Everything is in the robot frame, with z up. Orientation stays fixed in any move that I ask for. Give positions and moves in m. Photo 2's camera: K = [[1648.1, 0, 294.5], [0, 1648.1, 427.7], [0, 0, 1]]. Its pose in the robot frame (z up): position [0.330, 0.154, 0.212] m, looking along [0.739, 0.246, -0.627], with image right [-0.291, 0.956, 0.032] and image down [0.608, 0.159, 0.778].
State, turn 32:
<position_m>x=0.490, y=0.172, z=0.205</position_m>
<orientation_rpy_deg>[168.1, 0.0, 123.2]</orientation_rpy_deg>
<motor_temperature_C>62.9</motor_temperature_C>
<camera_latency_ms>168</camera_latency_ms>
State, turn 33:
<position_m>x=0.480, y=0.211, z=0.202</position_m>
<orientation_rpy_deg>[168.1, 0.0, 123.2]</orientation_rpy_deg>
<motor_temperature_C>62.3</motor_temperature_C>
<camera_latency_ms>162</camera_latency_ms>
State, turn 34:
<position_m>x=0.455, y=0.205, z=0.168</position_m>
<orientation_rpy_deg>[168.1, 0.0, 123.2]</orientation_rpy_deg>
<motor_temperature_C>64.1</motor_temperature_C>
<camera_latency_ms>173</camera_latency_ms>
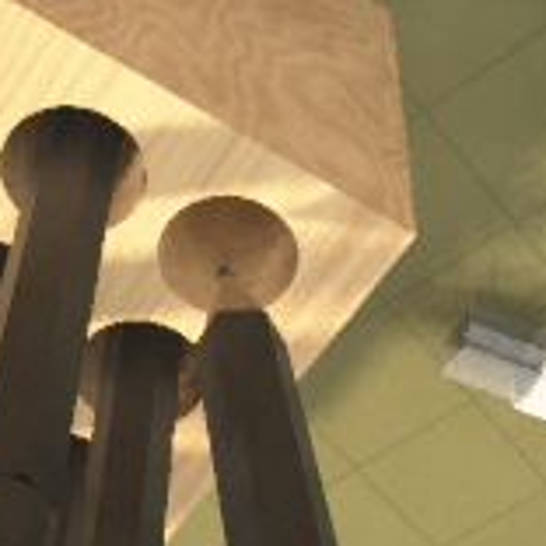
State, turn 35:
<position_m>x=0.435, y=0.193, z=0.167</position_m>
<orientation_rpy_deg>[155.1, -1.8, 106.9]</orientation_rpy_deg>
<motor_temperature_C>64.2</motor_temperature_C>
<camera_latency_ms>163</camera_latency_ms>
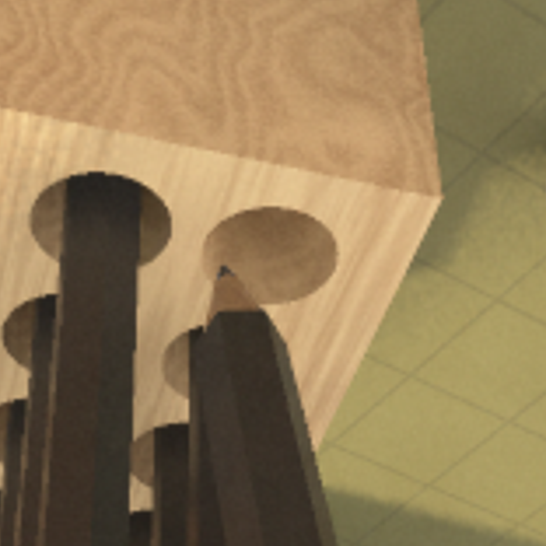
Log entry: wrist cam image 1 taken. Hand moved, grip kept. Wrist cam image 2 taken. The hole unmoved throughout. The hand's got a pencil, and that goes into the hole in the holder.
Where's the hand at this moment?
x=0.435, y=0.193, z=0.167
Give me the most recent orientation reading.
[155.1, -1.8, 106.9]
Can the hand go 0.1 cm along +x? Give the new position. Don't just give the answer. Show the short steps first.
Now at x=0.435, y=0.193, z=0.167
Move by x=0.001, y=0.000, z=0.000
x: 0.435 + 0.001 = 0.436
y: 0.193 + 0.000 = 0.193
z: 0.167 + 0.000 = 0.167
So: x=0.436, y=0.193, z=0.167
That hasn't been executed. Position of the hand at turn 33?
x=0.480, y=0.211, z=0.202
